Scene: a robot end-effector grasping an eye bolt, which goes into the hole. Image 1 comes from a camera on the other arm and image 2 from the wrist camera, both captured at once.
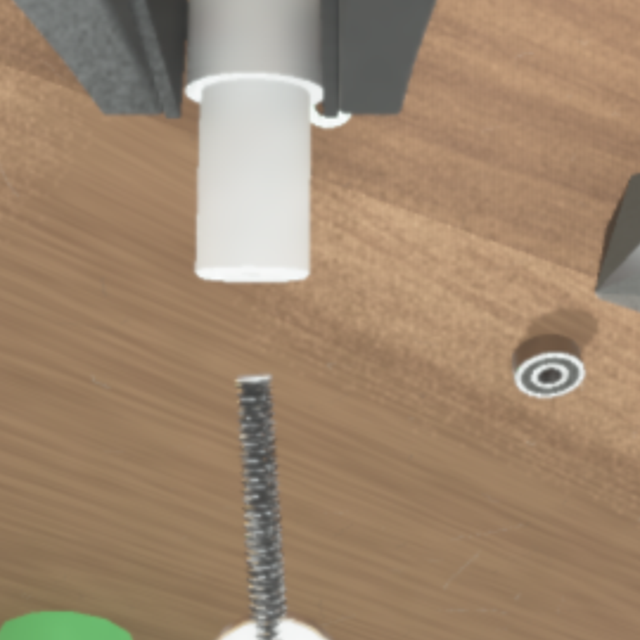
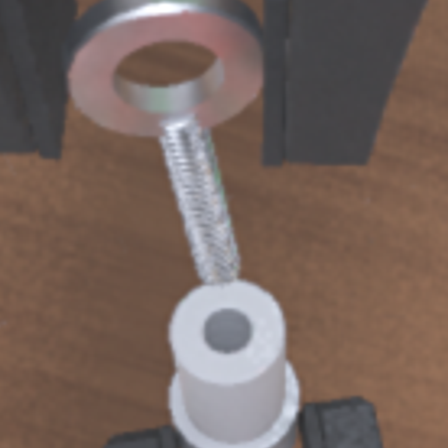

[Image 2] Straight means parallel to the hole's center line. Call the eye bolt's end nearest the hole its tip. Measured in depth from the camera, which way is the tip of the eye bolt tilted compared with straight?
Toward the camera

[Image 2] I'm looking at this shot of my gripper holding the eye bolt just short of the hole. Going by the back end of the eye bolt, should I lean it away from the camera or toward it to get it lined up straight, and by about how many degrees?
Toward the camera, 4.4°

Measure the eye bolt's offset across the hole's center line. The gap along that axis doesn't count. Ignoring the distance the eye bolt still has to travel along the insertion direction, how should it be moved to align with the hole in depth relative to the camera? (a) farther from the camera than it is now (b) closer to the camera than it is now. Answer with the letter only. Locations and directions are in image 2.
b

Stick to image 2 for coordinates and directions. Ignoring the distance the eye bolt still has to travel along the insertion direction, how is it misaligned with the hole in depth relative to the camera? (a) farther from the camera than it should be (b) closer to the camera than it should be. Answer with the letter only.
a

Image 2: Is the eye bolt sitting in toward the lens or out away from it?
out

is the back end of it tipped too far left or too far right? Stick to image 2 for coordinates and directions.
left
